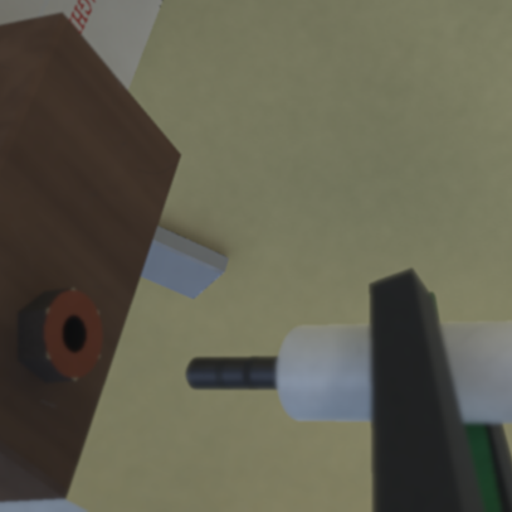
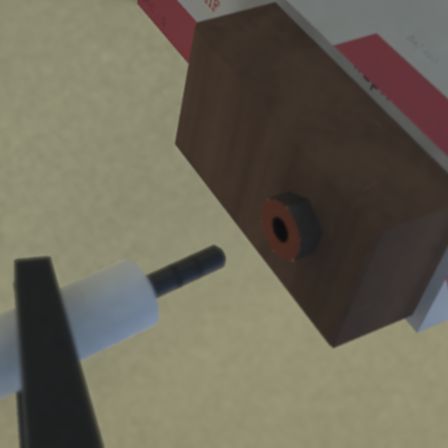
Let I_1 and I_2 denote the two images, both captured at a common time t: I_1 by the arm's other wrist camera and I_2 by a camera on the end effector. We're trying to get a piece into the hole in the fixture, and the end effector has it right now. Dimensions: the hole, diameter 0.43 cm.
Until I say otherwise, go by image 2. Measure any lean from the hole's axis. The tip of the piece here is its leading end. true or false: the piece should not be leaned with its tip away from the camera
true
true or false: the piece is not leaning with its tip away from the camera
false
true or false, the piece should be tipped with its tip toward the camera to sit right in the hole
true
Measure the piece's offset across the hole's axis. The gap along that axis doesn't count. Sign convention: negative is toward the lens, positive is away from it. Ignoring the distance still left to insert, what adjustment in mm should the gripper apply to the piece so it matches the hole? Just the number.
5.8
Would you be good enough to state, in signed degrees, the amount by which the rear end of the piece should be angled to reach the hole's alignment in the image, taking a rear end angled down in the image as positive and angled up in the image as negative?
-4°
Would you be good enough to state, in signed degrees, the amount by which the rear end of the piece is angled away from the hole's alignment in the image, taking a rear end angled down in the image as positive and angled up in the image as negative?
+4°
